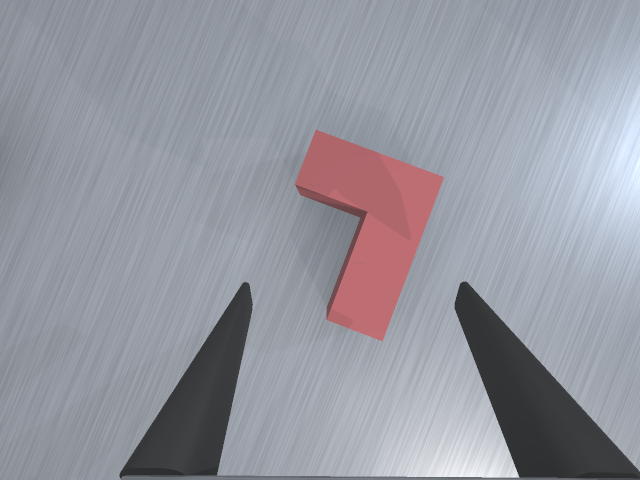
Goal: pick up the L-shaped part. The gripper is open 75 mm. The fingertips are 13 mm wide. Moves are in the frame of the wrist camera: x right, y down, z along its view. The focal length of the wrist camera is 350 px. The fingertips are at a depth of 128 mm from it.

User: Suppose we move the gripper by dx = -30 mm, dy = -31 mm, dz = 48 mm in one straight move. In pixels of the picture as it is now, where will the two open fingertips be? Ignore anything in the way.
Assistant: (211, 218) and (360, 217)

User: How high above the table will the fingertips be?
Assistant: 9 mm

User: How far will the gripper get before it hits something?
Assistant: About 30 mm
